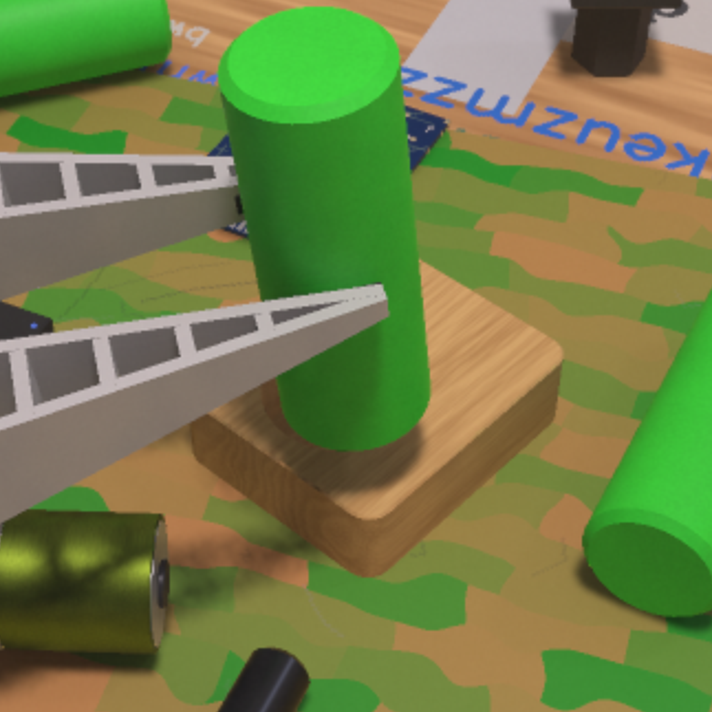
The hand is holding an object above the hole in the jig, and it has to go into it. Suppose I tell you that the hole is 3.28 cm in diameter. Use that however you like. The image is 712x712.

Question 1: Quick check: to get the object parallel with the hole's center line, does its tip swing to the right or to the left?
left
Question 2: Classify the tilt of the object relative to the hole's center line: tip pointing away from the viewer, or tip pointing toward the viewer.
away
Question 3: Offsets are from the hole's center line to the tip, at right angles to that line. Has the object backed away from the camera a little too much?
No
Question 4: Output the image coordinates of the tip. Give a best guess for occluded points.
(356, 399)
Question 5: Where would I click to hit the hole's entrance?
(342, 390)
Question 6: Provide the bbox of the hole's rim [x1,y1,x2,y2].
[261, 333, 423, 451]
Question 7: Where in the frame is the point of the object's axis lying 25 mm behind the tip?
(343, 307)
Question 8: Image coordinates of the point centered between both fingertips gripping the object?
(361, 234)
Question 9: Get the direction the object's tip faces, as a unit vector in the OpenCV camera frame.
[0.10, 0.66, 0.74]
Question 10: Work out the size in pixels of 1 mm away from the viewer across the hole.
3.6
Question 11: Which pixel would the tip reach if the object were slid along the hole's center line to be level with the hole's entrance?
(355, 447)
